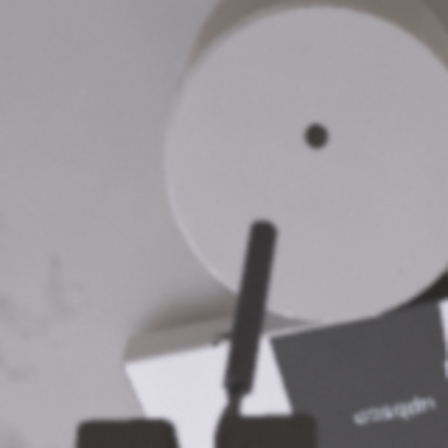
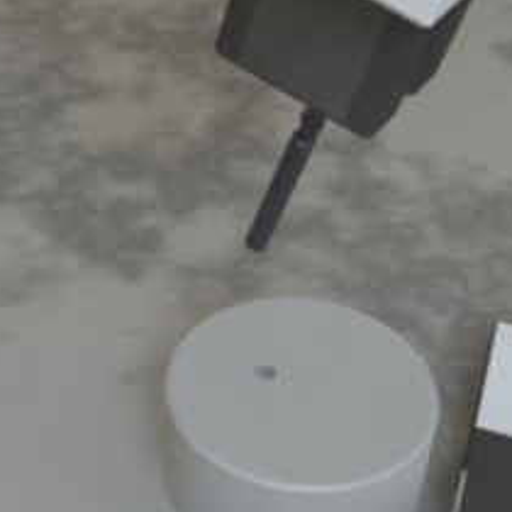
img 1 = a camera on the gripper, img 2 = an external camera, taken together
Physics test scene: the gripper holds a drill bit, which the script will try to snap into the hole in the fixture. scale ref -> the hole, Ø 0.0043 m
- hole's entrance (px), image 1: (316, 136)
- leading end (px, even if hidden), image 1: (264, 228)
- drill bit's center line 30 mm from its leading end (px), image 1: (236, 398)
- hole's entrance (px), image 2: (265, 372)
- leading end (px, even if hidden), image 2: (255, 244)
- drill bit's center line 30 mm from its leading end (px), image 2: (307, 130)
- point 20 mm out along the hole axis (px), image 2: (272, 297)
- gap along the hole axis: 37.1 mm
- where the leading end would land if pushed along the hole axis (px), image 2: (244, 391)
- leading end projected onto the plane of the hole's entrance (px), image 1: (272, 131)
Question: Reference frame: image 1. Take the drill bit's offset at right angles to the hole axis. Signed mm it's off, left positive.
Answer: 7.4 mm
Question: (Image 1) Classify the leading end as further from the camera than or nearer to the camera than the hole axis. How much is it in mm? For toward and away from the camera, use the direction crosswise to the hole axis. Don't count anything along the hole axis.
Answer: nearer, 0.2 mm
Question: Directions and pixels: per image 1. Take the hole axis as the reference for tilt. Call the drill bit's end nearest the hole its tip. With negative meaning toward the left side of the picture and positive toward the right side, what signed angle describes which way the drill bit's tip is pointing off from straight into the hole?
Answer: +4°
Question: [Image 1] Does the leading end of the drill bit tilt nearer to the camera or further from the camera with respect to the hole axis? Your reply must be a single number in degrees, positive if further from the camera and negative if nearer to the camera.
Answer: -19
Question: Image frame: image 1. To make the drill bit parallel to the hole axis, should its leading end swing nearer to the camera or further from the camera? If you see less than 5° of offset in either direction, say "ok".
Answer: further
